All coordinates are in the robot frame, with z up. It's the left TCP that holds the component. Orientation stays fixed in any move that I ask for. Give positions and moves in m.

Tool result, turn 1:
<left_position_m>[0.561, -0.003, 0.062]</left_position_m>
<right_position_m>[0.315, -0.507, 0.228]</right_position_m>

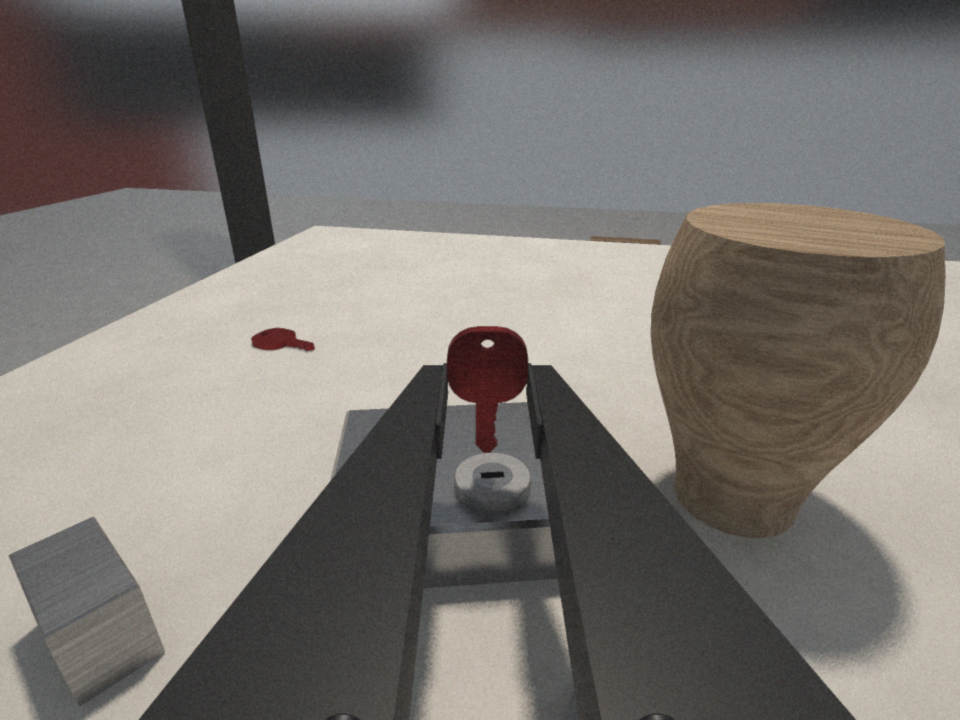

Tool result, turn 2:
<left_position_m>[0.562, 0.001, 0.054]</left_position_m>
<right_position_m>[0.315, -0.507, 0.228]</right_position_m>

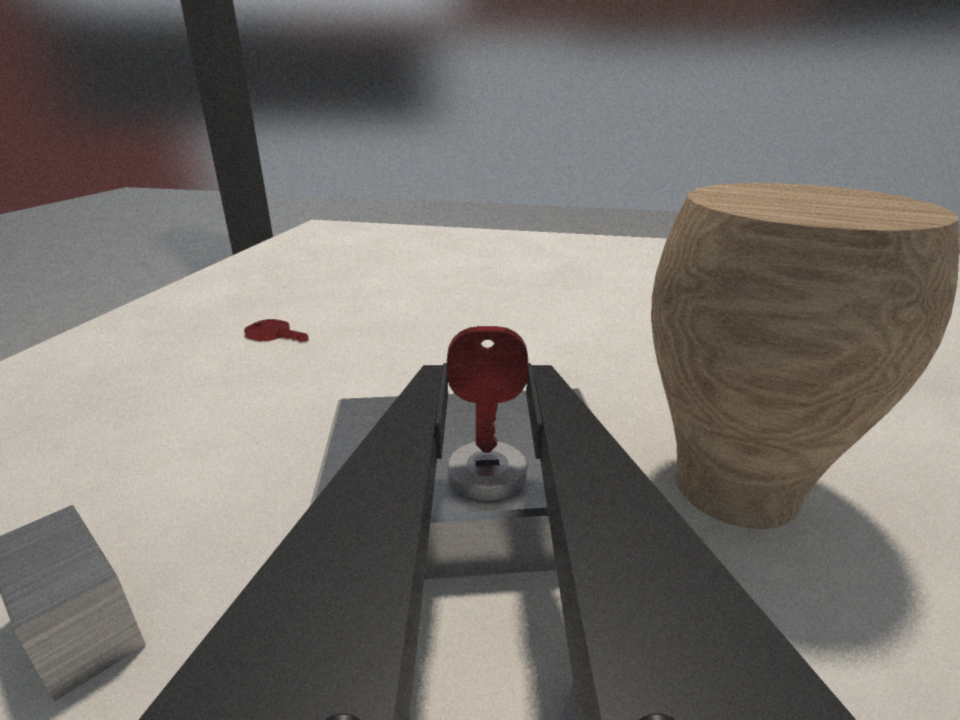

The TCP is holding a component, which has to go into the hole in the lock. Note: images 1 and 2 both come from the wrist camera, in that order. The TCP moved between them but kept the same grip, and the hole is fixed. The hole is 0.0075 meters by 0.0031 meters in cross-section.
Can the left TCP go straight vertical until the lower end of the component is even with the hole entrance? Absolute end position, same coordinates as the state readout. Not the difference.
[0.562, 0.001, 0.052]
